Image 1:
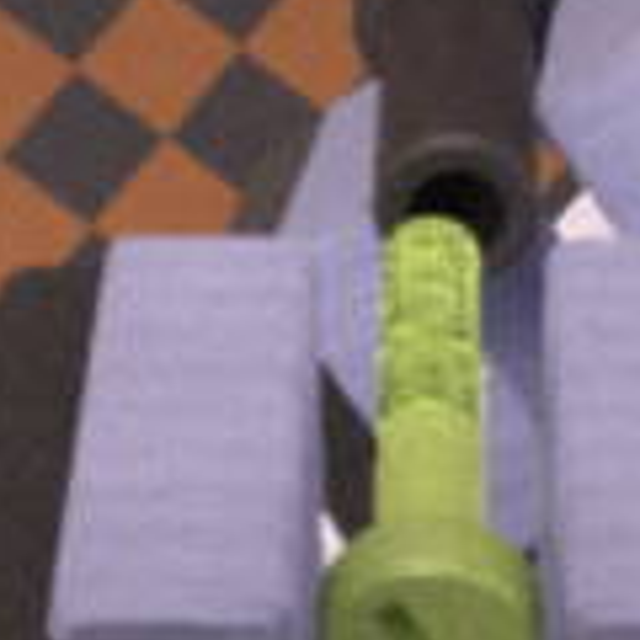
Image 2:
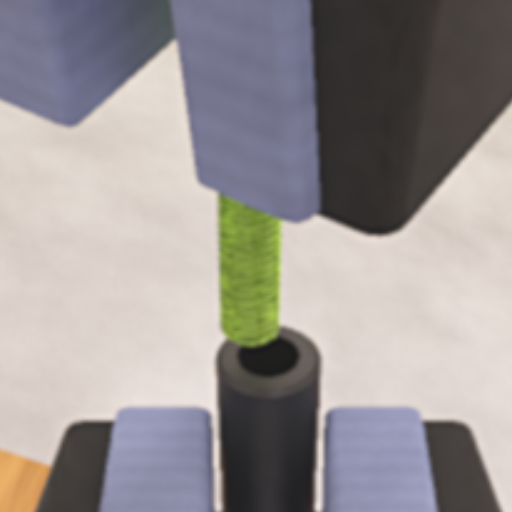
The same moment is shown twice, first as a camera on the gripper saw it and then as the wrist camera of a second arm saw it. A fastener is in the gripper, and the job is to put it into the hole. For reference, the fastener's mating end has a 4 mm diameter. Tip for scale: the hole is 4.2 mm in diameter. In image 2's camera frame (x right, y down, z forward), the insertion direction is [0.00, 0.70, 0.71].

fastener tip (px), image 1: (431, 258)
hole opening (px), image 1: (456, 213)
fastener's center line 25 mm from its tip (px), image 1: (430, 615)
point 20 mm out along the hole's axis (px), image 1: (456, 480)
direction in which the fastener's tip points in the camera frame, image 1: [-0.01, -0.46, 0.89]
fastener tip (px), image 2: (249, 326)
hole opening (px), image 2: (268, 355)
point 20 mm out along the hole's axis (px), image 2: (268, 90)
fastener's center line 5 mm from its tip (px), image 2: (249, 265)
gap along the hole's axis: 2.6 mm
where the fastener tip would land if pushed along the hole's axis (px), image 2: (250, 355)
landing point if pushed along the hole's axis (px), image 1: (432, 228)

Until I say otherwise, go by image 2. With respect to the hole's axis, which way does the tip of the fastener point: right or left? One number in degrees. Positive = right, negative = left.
-1

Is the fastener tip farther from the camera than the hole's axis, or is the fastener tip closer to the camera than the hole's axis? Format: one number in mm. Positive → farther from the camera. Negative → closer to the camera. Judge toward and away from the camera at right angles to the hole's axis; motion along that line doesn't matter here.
0.0

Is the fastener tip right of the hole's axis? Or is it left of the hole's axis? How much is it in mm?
left, 1.2 mm
